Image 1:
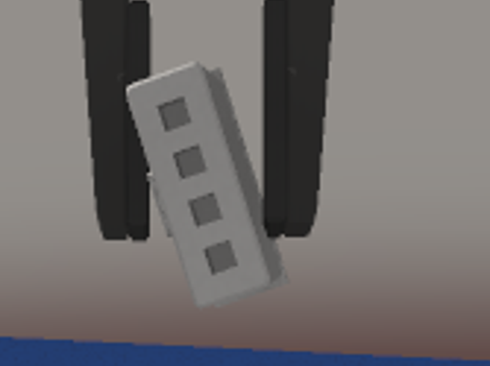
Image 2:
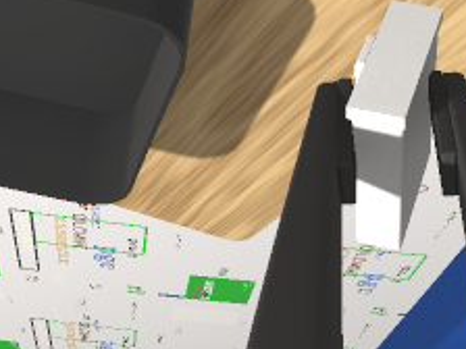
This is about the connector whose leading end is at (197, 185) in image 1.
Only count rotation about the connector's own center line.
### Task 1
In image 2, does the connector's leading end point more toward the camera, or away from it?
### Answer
away
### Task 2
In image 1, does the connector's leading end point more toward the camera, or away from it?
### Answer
toward
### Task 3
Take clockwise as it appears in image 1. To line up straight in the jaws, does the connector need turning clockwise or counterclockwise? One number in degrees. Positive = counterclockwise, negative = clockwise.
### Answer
-17.9
